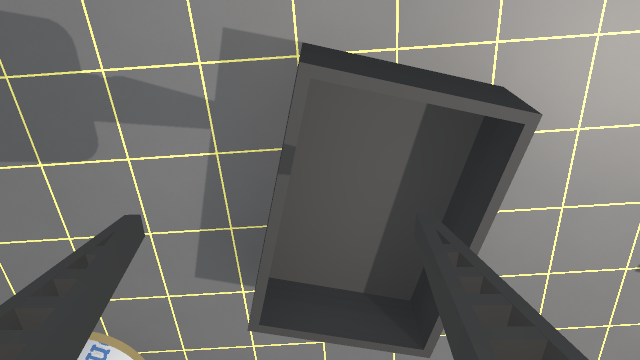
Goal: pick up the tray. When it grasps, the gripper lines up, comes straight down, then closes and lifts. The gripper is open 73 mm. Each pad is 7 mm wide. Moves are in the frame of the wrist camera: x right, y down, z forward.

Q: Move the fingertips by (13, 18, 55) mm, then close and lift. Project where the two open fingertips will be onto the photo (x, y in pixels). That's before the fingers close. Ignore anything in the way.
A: (232, 256) and (419, 255)

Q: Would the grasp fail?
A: No
